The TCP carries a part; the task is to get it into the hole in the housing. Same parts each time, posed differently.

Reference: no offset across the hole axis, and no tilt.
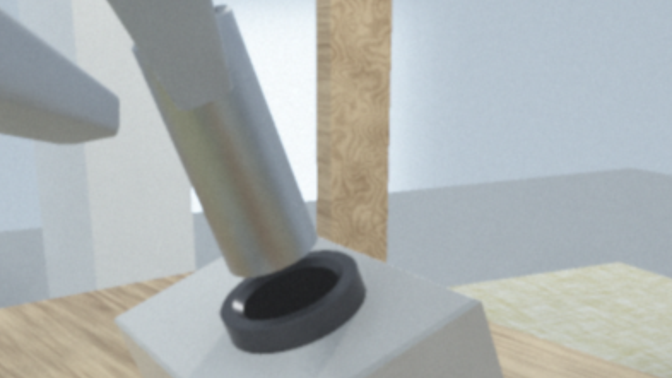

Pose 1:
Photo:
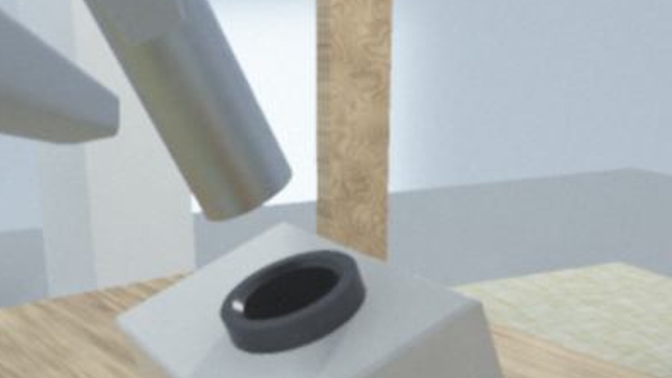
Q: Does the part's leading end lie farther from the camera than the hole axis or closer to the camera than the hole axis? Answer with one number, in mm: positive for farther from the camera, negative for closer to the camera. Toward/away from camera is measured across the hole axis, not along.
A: -0.1
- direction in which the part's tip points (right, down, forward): [0.44, 0.78, 0.44]
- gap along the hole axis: 28.8 mm

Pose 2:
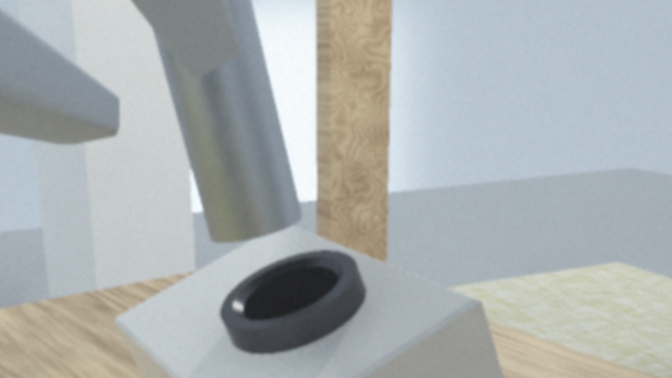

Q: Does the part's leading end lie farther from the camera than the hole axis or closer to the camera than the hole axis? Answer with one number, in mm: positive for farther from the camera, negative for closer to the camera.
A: 4.3

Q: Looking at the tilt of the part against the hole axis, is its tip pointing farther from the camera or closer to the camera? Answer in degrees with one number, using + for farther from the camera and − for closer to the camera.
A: -7.8
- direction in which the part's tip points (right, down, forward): [0.24, 0.91, 0.33]
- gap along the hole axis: 18.0 mm

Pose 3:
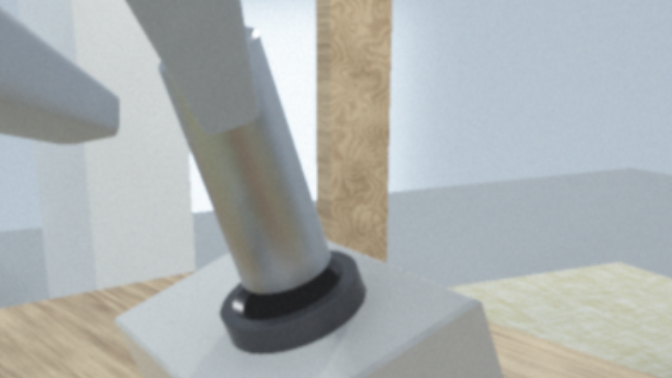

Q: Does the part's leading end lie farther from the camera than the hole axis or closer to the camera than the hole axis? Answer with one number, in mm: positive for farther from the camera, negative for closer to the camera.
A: 2.3

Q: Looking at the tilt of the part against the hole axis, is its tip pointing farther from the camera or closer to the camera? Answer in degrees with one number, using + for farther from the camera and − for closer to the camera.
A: 3.3
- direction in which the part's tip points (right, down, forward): [0.31, 0.80, 0.51]
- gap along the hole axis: 4.8 mm

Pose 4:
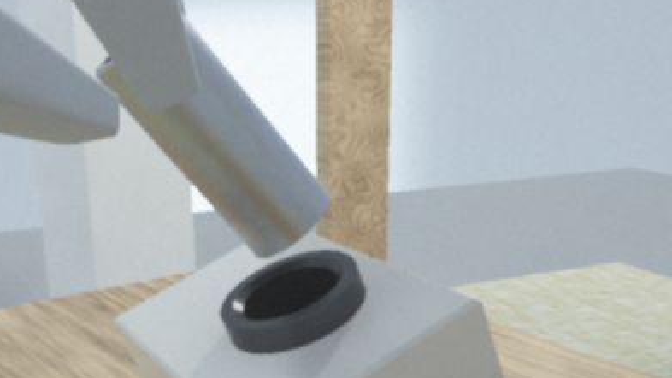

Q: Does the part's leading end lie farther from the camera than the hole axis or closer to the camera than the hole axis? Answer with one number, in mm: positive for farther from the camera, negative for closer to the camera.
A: 2.6
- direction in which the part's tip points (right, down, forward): [0.63, 0.67, 0.40]
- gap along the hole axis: 15.4 mm
